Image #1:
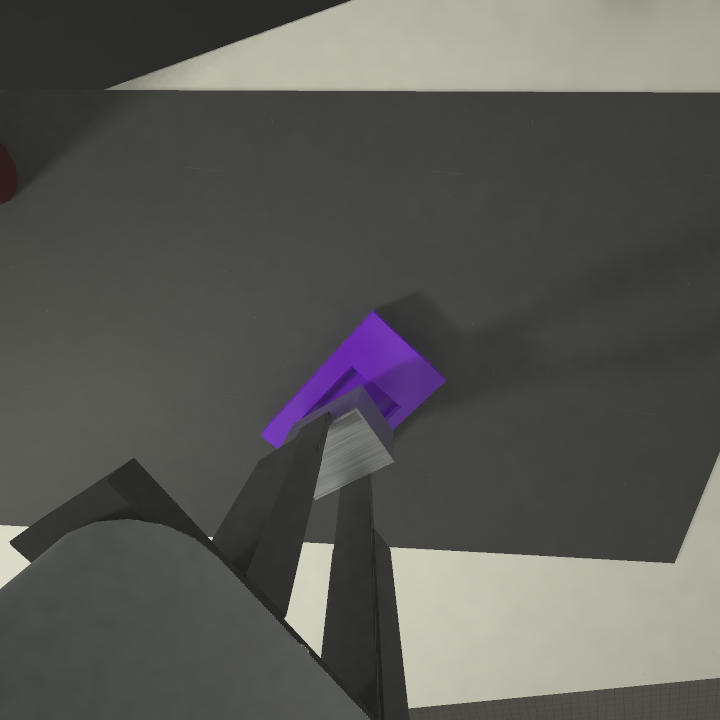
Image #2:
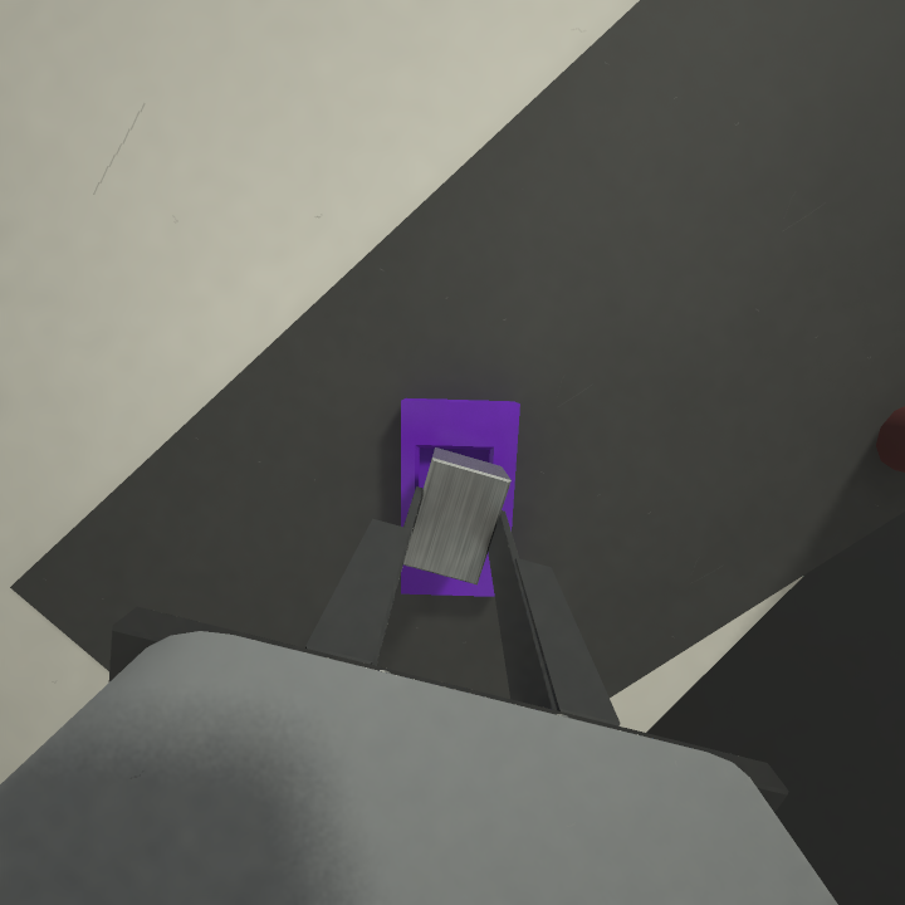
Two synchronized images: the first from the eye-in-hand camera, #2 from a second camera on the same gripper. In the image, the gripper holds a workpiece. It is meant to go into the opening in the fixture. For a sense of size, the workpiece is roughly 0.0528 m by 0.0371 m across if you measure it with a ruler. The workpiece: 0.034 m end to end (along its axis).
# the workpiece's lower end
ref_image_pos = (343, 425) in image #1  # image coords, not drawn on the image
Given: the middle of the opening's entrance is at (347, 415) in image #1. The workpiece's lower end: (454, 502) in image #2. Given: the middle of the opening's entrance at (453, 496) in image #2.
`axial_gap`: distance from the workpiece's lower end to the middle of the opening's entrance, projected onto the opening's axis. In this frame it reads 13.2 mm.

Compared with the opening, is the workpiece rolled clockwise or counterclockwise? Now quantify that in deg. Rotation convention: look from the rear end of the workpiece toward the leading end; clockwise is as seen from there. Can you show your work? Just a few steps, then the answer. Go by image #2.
Across its leading end, its midline runs from (423, 493) to (485, 510)
Matched to the opening, that would run from (422, 501) to (486, 502)
So it's rolled about 15° clockwise
=> Clockwise, 15°
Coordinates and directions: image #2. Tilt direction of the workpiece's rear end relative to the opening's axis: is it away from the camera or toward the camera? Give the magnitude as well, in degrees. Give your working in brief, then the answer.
If it were straight, the workpiece would be seen about 20° from end-on
It's seen about 17° from end-on
Its rear end leans 20 - 17 = 3° toward the camera, so its leading end points away from the camera
=> Toward, 3°
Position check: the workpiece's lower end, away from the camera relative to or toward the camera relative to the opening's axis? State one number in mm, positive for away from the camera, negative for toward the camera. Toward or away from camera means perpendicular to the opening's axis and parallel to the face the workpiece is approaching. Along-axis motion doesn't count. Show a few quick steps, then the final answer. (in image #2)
Image #2: leading end at (454, 502), opening at (453, 496)
Image #1: leading end at (343, 425), opening at (347, 415)
Let g be the gap along the axis, d the offset away from image #2's camera, and s the offset to the right in image #2
s ≈ 0.9 mm
In image #2 it looks 2.9 mm out along the axis: 0.32 g + 0.95 d - 0.01 s = 2.9
In image #1 it looks 6.6 mm out along the axis: 0.45 g - 0.77 d - 0.46 s = 6.6
Solving: g = 13.2 mm, d = -1.4 mm
=> -1.4
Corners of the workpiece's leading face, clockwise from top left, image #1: (297, 422), (361, 385), (390, 428), (327, 461)
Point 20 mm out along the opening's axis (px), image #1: (344, 430)
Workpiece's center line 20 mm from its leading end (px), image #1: (338, 443)
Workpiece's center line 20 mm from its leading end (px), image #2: (455, 513)
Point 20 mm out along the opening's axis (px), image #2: (452, 509)
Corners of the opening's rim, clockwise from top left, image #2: (418, 448), (490, 450), (485, 542), (417, 540)
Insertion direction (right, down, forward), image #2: [0.00, -0.21, 0.98]
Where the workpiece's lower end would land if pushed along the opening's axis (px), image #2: (454, 494)
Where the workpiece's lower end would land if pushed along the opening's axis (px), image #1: (345, 416)
